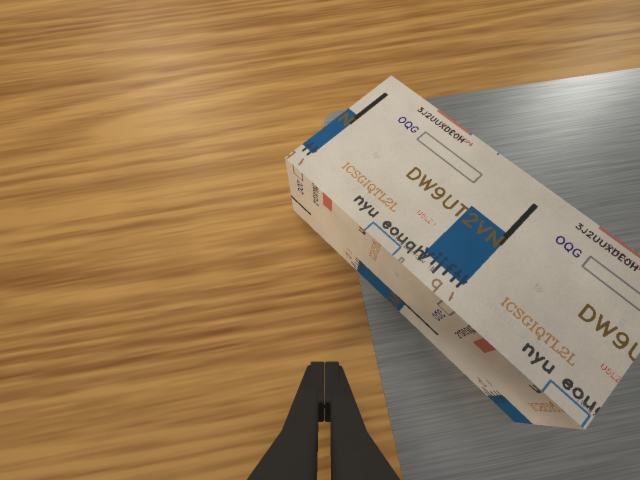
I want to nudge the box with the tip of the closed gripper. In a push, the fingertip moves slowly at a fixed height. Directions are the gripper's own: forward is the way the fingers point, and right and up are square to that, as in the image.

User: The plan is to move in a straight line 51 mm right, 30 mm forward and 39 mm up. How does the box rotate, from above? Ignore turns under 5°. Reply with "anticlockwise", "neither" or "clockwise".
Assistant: neither
